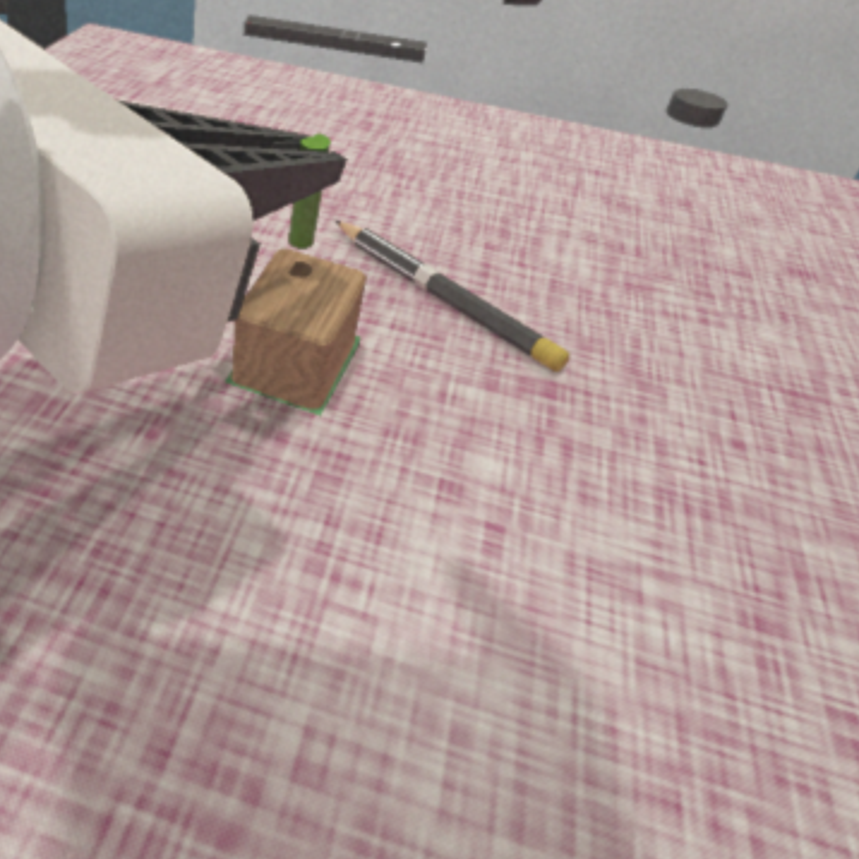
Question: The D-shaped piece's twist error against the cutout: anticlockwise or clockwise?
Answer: The twist error is clockwise.

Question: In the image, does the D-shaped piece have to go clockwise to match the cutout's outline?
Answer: No.

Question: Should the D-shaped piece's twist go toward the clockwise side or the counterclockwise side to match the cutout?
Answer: counterclockwise
